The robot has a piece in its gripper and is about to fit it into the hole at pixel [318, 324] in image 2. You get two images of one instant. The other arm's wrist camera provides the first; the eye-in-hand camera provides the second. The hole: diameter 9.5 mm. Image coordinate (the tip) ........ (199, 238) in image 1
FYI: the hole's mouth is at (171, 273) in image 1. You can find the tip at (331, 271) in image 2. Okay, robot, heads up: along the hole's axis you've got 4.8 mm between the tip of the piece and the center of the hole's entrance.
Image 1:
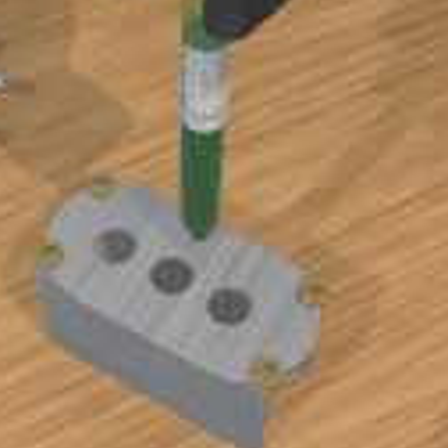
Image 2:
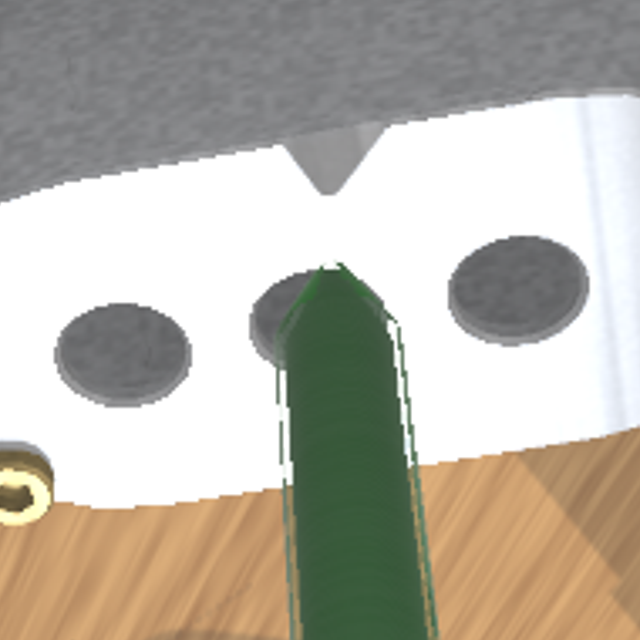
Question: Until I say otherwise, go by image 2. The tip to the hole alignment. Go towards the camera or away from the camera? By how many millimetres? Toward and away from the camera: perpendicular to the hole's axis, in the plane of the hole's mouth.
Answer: Away, 9 mm
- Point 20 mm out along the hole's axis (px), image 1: (171, 224)
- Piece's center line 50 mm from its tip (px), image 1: (204, 91)
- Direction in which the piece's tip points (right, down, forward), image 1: [-0.02, 0.57, 0.82]
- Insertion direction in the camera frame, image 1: [-0.02, 0.57, 0.82]
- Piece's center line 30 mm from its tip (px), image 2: (359, 578)
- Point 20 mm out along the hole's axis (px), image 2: (333, 512)
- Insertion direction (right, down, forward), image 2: [0.01, -0.64, 0.77]
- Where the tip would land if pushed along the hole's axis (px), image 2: (328, 230)
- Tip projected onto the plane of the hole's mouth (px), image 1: (199, 249)
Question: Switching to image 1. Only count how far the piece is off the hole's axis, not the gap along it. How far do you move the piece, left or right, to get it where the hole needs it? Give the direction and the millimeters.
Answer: 6 mm left
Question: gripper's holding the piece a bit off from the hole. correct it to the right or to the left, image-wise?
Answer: to the left
